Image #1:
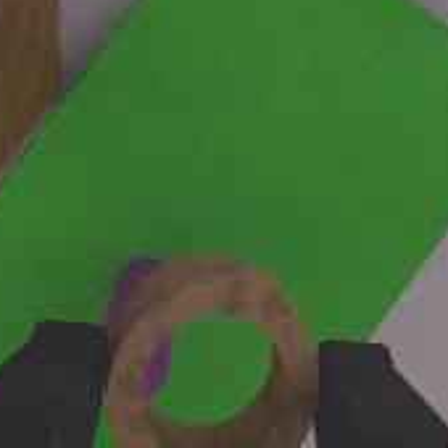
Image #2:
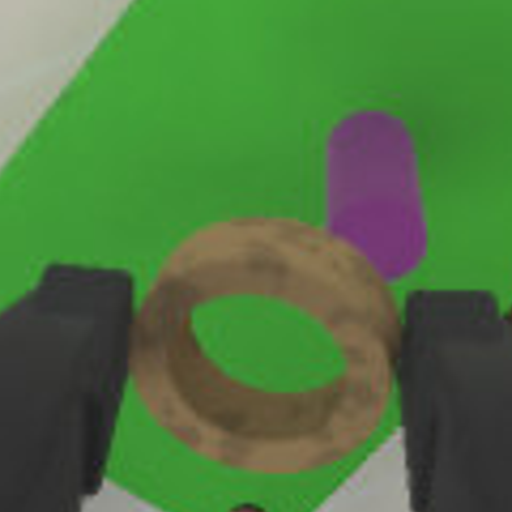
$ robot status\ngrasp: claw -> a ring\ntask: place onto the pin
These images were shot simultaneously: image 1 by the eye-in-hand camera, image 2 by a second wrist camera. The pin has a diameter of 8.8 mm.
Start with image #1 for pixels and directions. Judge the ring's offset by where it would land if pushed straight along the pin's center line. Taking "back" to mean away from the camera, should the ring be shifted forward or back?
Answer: back
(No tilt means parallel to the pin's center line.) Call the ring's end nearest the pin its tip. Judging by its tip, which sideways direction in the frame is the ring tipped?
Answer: Left
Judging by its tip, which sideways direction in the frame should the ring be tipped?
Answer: Right
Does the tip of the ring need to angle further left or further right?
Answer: Further right
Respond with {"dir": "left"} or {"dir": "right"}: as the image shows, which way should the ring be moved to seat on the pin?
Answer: {"dir": "left"}
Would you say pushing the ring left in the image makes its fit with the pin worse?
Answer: No
